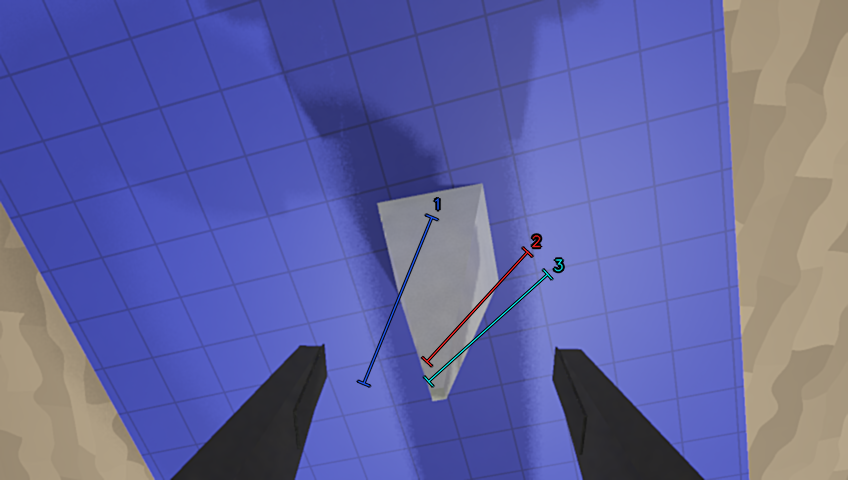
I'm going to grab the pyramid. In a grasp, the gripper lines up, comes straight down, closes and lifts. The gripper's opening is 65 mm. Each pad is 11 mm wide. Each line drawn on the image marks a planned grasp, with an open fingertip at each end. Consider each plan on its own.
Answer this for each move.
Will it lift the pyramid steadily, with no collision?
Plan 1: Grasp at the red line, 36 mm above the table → No.
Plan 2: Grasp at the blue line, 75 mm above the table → No.
